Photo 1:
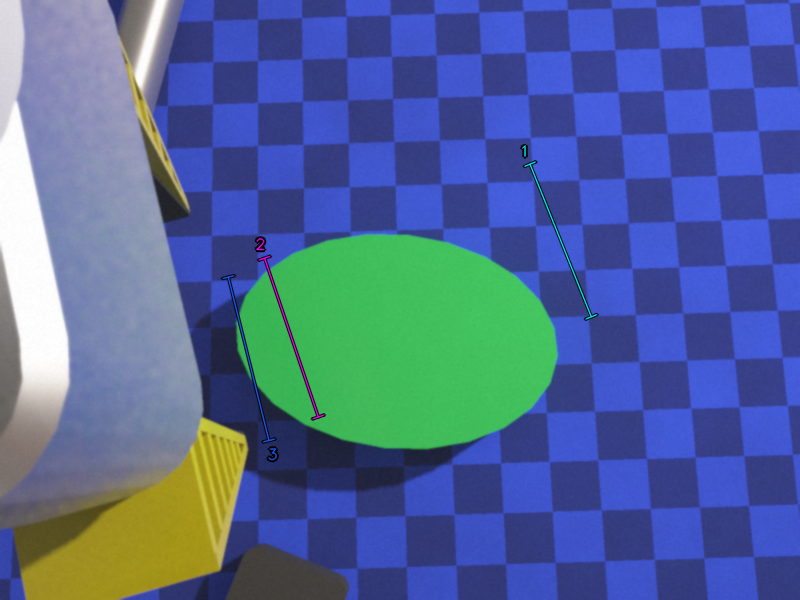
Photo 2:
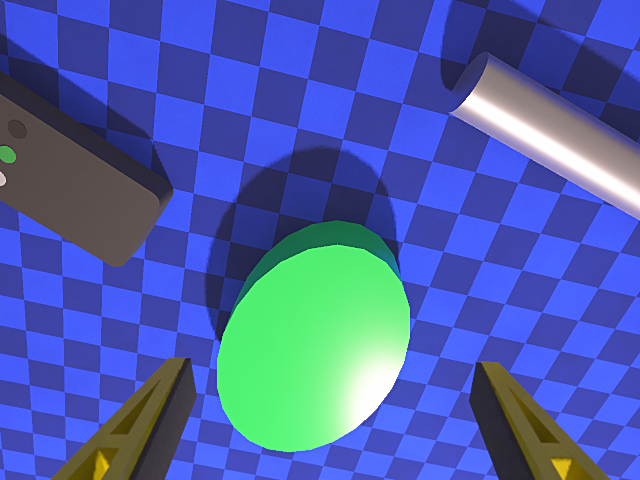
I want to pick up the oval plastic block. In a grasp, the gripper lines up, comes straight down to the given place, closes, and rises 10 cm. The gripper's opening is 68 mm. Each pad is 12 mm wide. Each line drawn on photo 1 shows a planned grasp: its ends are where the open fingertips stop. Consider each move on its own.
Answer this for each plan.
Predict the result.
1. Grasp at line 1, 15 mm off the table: The fingers miss it, and close on air.
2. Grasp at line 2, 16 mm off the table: A finger hits the oval plastic block on the way in.
